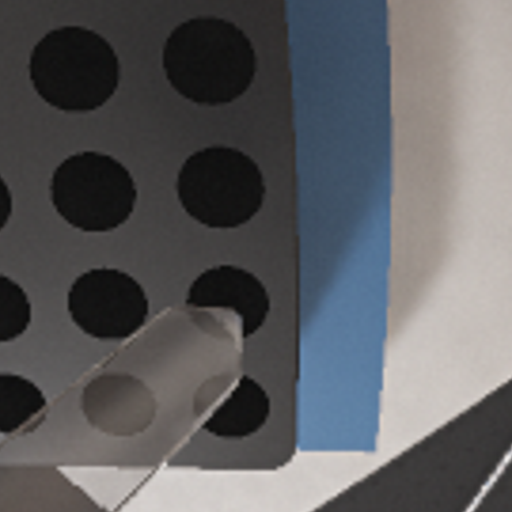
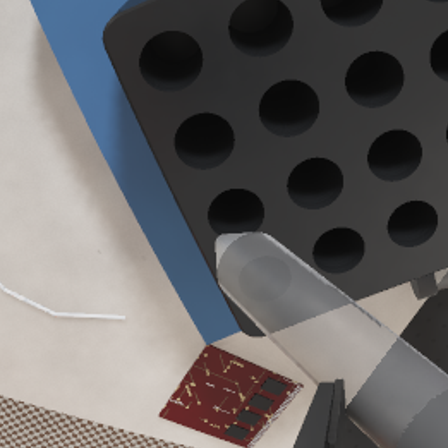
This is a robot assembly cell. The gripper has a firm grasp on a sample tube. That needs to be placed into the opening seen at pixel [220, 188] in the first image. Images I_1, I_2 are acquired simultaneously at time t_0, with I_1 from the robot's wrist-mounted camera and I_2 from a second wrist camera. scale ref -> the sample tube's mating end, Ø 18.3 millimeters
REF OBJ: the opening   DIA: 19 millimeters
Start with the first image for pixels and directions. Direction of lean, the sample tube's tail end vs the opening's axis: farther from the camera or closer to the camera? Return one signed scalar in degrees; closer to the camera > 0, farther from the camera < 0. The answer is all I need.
3
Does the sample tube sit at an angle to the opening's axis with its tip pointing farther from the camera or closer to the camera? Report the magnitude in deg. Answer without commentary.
Farther, 3°
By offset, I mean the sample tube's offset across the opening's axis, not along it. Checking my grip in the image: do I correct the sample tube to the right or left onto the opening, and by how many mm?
Left, 2.9 mm
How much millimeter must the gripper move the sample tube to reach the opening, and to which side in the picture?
2.9 mm to the left
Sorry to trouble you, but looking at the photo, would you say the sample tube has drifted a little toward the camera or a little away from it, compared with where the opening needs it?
away
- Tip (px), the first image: [229, 320]
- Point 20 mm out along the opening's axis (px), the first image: [219, 223]
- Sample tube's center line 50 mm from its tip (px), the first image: [94, 447]
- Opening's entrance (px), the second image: [236, 214]
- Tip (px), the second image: [223, 241]
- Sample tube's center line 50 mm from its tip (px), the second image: [321, 330]
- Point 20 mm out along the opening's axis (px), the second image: [240, 243]
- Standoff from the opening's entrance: 37.8 mm
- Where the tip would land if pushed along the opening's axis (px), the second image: [217, 186]
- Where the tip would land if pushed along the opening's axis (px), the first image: [232, 238]
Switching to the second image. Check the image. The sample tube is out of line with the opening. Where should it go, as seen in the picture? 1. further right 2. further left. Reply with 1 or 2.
1
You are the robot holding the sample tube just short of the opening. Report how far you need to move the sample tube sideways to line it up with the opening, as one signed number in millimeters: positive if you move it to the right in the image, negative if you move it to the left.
+4.9 mm
